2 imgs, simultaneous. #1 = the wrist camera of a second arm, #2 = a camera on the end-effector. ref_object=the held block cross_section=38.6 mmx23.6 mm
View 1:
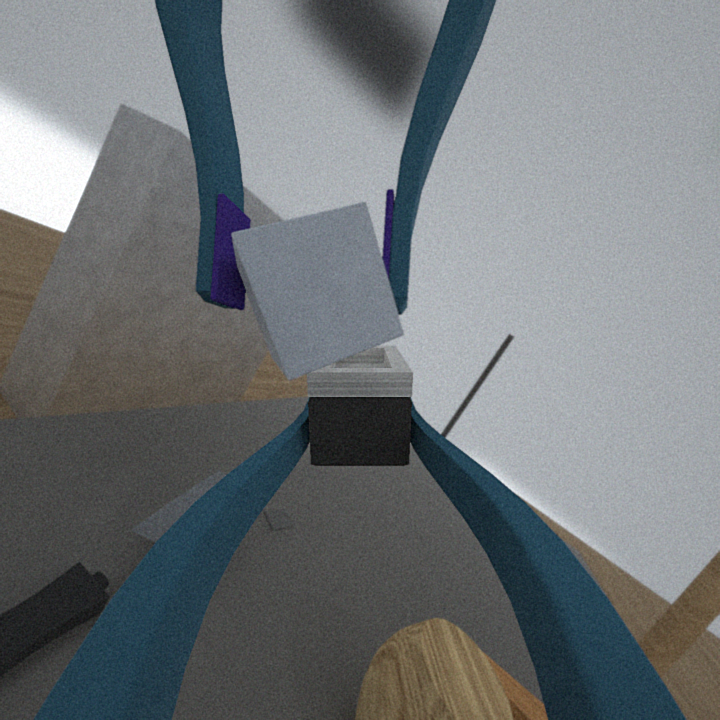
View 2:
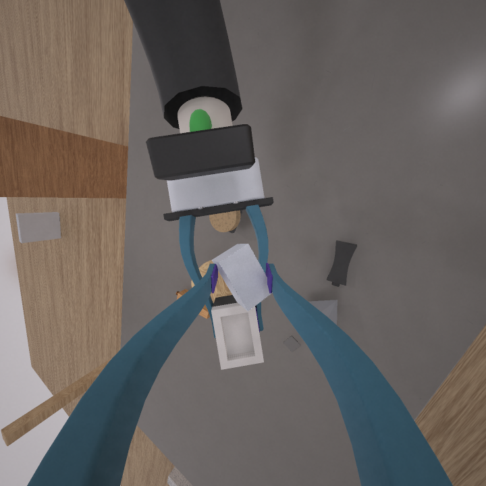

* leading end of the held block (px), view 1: [325, 349]
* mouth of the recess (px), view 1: [359, 356]
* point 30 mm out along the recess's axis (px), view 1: [359, 286]
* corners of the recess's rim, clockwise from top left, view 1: [336, 348], [383, 348], [392, 367], [327, 367]
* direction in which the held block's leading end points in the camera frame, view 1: [0.30, 0.93, 0.22]
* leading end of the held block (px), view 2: [236, 272]
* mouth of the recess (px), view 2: [237, 336]
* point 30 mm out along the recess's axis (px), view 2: [238, 357]
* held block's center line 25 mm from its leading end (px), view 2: [248, 277]
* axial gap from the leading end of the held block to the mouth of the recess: 1.47 cm
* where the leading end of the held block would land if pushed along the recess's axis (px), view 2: [236, 269]
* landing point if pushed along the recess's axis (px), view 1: [326, 405]
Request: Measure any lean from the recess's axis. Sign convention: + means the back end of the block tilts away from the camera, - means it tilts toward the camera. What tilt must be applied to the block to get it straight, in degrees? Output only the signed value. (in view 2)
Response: +3
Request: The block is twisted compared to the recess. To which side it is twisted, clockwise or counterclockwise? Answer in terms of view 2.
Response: Counterclockwise
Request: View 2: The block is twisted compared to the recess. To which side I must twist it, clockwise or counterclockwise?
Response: Clockwise
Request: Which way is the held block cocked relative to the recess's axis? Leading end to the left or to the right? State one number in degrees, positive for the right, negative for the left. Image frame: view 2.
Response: -17
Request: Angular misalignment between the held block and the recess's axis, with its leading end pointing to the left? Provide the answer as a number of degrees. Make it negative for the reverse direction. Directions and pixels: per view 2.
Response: +17
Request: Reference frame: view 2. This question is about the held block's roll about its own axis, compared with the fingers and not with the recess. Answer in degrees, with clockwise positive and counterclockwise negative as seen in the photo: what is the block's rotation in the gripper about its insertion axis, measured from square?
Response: -31°
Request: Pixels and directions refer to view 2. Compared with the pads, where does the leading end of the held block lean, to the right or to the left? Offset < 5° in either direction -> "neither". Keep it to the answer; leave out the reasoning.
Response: left
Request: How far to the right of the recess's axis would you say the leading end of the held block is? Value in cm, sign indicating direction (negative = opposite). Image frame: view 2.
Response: -0.04
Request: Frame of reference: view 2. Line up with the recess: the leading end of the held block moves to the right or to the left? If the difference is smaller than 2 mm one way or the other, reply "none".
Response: none
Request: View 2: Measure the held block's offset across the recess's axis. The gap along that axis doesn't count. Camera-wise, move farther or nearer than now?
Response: Farther
